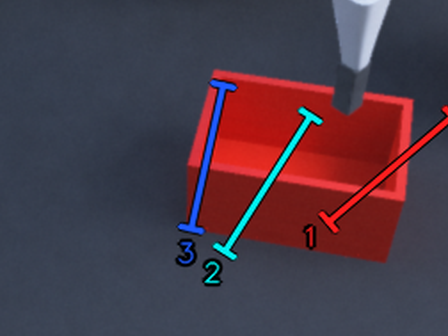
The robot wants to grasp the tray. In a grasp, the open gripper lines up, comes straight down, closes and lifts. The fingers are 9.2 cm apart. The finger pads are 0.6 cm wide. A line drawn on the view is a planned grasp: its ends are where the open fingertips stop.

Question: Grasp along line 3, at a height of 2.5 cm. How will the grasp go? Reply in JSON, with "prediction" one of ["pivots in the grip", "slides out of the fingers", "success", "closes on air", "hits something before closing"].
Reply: {"prediction": "success"}
